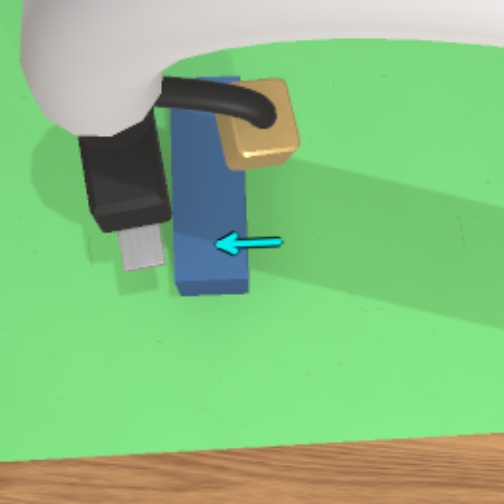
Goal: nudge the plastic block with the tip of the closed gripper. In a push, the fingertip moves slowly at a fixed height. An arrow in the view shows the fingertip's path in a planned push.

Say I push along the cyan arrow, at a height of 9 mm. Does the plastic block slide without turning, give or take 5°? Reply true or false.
false
